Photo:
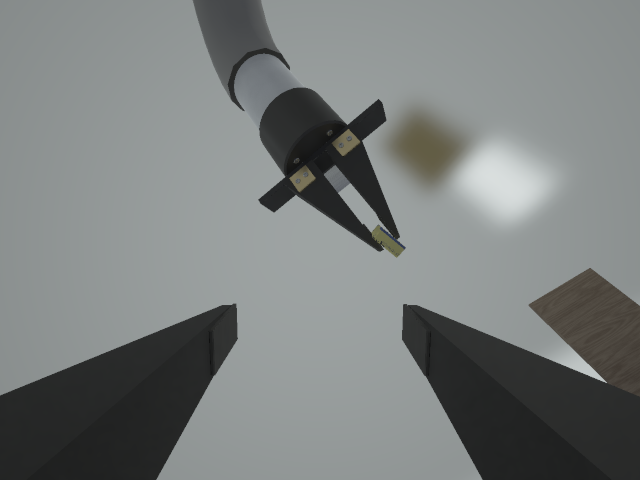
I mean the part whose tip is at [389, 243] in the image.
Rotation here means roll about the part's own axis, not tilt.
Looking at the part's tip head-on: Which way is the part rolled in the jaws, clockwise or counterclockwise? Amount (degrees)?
Counterclockwise, 13 degrees
